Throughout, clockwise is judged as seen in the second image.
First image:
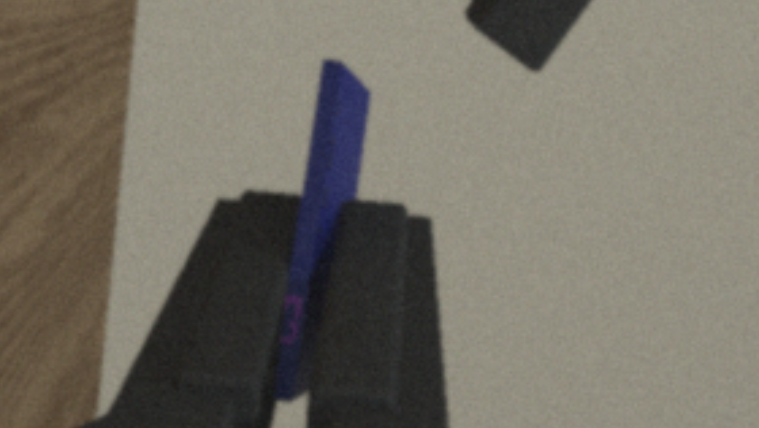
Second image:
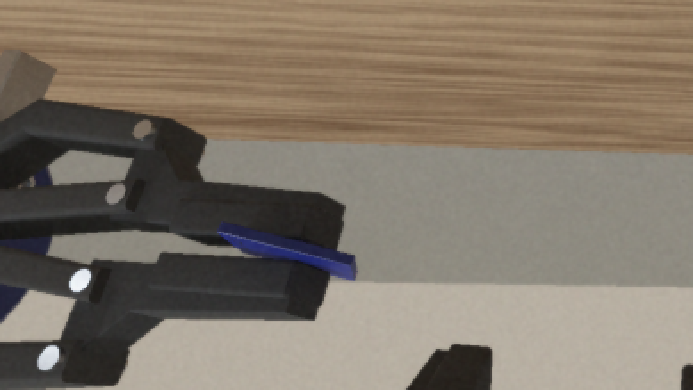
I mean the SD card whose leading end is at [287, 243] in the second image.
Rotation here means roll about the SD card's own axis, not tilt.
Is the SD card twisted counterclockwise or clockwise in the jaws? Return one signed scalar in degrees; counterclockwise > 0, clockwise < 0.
-6
